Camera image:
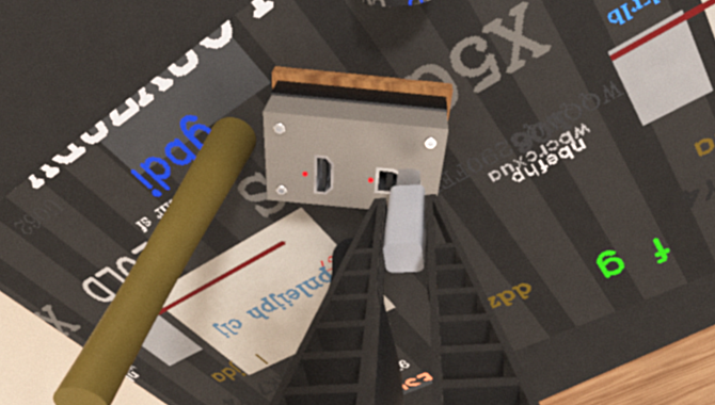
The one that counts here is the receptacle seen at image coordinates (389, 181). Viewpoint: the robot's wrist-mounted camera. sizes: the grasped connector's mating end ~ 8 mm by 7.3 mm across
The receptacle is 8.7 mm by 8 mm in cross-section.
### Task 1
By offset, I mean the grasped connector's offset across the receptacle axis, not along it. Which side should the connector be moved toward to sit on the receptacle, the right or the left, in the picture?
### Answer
left
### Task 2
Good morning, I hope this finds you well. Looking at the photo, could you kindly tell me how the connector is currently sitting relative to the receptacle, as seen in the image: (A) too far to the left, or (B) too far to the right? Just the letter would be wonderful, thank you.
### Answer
B
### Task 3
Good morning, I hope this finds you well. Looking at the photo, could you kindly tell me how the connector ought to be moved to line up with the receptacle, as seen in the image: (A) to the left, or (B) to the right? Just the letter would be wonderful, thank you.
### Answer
A
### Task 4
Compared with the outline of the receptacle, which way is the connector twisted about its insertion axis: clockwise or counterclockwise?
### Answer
It's twisted counterclockwise.
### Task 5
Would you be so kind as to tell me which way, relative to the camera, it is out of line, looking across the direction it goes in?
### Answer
Toward the camera
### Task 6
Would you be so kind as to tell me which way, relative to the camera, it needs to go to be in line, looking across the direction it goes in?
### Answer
Away from the camera
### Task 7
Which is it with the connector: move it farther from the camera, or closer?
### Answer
Move it farther from the camera, 8.7 mm.
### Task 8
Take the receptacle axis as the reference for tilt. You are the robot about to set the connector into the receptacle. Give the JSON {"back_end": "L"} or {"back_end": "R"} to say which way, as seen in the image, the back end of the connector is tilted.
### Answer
{"back_end": "L"}
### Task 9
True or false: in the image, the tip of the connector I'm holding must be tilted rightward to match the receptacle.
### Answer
False
